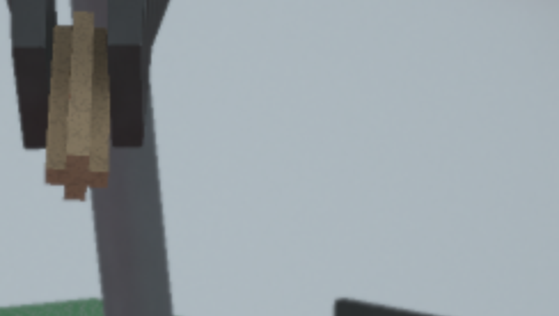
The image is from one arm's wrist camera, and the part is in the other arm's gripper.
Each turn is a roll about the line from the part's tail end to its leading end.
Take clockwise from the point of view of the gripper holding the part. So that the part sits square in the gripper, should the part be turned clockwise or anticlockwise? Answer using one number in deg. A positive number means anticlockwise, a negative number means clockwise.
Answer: -7
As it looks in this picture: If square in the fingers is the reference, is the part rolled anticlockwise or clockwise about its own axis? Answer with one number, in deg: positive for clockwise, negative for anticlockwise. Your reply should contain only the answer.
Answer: 7
